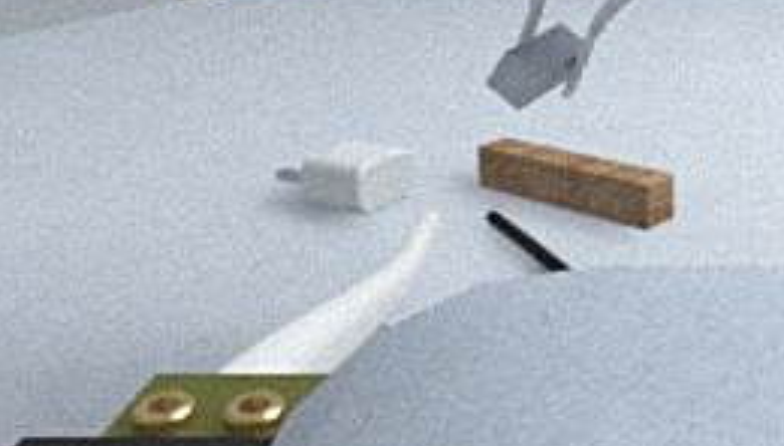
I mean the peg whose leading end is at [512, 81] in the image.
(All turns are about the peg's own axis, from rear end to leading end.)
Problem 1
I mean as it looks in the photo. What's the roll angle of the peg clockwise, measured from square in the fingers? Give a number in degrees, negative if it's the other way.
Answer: 11

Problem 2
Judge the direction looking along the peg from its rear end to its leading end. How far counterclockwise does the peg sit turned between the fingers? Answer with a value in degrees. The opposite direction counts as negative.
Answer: 11

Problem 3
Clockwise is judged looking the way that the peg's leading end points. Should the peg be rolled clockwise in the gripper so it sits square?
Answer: Yes

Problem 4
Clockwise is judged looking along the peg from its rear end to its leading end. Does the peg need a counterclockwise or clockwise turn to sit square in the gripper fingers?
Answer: Clockwise
